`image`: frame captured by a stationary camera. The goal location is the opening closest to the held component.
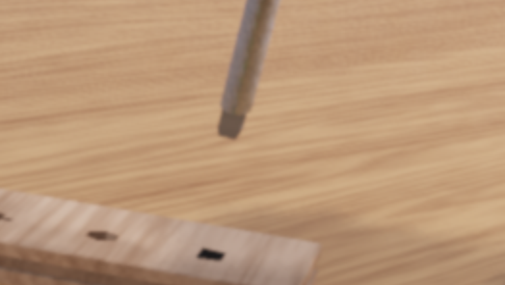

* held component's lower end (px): (228, 135)
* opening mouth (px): (211, 254)
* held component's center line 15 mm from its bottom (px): (246, 65)
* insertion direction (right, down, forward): [-0.10, 0.92, 0.37]
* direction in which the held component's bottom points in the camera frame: [-0.21, 0.90, 0.38]
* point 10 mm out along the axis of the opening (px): (217, 209)
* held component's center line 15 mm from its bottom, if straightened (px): (238, 64)
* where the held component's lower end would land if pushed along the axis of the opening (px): (212, 251)
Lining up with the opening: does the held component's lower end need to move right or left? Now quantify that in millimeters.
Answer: 0.2 mm left
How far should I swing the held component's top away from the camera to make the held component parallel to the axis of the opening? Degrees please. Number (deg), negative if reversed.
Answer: 1
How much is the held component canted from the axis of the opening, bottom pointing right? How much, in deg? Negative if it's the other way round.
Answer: -7
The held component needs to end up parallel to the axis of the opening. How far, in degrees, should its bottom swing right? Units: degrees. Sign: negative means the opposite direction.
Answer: 7
